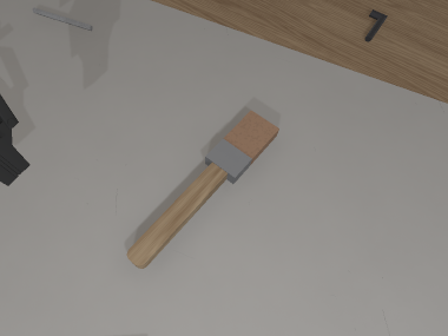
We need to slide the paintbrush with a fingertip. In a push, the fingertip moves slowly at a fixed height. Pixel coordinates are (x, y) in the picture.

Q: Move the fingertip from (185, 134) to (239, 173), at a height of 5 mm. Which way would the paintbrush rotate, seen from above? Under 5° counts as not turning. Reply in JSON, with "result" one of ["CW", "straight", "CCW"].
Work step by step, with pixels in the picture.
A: In the picture, it goes mostly right.
The center of mass is at (214, 176).
The push's line passes above the center of mass.
Pushing right, above the center of mass, turns it clockwise.
Answer: {"result": "CW"}
